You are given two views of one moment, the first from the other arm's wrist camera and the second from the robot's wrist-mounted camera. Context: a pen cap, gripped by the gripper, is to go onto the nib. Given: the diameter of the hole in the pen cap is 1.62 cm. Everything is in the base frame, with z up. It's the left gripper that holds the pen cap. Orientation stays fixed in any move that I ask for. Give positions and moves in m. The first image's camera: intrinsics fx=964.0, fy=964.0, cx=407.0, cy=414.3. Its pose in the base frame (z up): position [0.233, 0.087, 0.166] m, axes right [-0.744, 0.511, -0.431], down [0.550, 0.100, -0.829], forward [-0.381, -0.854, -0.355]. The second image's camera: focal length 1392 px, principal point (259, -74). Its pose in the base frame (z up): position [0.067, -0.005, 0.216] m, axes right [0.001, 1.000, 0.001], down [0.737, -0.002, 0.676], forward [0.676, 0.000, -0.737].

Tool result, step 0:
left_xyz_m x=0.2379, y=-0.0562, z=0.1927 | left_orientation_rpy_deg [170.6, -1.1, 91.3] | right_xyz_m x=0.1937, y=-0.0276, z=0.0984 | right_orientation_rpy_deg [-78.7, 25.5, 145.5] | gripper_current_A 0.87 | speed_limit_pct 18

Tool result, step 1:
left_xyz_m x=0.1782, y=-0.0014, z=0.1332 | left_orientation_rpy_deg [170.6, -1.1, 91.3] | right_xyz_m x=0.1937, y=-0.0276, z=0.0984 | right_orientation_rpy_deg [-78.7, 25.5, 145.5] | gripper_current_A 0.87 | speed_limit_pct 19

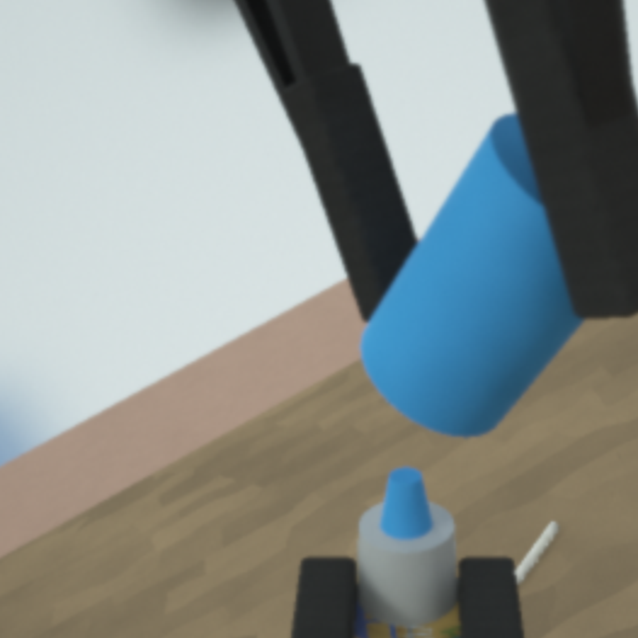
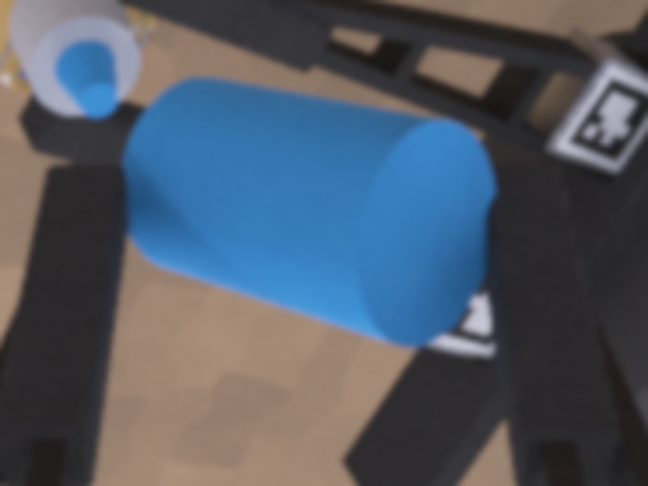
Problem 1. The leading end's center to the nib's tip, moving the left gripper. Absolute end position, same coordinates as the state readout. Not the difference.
x=0.1833, y=-0.0127, z=0.1192
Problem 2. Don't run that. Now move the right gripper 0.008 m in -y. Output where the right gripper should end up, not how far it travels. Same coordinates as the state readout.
x=0.1937, y=-0.0356, z=0.0984
